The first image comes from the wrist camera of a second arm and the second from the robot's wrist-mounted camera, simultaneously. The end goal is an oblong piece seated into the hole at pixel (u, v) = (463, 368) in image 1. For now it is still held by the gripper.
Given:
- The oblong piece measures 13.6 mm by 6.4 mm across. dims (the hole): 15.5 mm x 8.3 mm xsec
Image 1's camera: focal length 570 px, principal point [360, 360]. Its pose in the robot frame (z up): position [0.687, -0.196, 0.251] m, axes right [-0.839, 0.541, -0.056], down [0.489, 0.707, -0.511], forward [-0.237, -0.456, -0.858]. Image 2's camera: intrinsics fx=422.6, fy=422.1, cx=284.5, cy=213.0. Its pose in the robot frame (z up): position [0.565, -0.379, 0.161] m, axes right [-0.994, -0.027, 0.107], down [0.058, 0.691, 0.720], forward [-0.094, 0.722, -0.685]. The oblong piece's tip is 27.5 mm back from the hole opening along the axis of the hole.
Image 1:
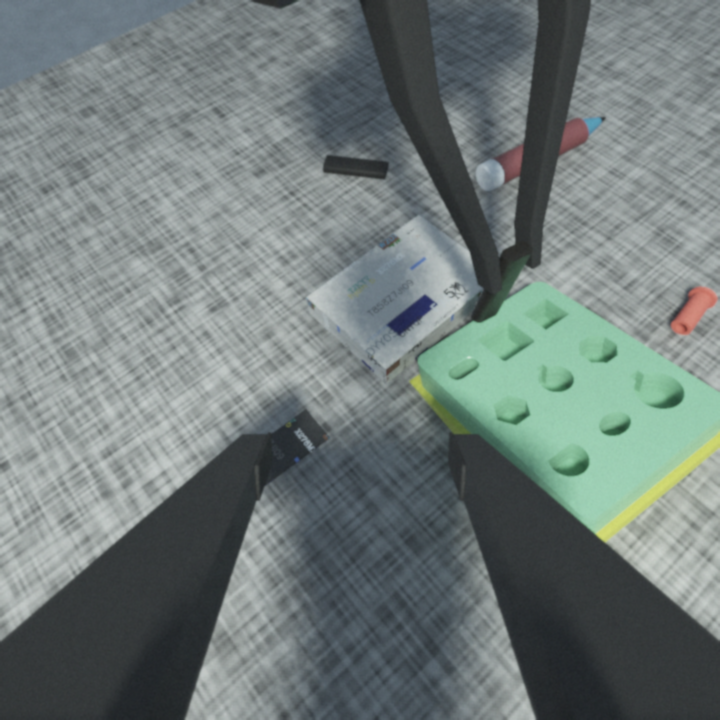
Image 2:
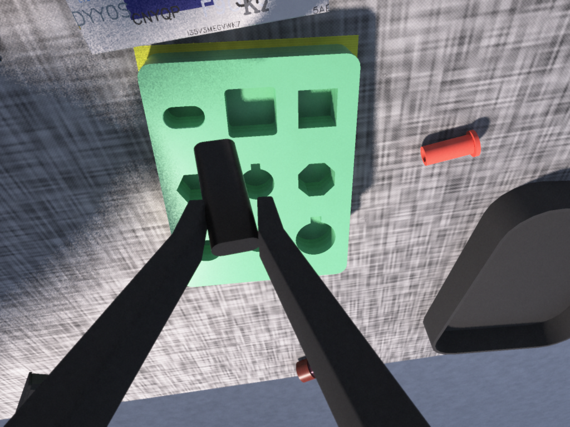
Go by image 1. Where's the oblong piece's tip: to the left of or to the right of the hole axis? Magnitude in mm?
right, 10 mm
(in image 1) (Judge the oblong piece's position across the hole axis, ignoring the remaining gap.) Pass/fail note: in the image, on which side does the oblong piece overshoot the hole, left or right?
Right
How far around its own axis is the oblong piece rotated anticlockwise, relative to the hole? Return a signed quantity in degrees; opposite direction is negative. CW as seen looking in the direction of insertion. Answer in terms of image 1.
-1
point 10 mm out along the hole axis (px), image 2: [181, 127]
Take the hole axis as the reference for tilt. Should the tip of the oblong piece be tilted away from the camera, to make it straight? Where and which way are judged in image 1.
No
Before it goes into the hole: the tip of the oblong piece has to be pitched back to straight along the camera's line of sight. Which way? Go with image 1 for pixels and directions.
Toward the lens
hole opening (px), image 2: [184, 117]
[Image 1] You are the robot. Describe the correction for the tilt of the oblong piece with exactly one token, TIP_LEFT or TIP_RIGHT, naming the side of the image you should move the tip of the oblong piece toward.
TIP_RIGHT
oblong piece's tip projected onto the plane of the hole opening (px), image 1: [485, 355]
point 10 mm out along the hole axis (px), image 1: [462, 353]
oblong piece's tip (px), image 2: [214, 147]
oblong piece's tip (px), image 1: [484, 313]
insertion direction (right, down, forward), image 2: [-0.10, -0.54, 0.83]
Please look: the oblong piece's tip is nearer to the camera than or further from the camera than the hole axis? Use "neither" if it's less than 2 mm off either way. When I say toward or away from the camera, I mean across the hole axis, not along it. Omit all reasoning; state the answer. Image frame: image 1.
further
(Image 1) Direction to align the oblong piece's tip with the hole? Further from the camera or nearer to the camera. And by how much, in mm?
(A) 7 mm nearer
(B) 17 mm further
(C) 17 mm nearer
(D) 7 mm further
A
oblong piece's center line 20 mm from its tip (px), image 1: [499, 284]
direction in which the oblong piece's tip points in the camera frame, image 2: [-0.25, -0.77, 0.59]
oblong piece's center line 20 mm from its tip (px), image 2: [224, 192]
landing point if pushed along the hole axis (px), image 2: [217, 117]
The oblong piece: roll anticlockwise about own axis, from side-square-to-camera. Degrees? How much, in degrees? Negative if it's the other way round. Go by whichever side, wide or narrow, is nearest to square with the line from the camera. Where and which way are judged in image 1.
-29
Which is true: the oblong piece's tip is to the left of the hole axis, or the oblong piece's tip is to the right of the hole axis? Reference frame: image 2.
right
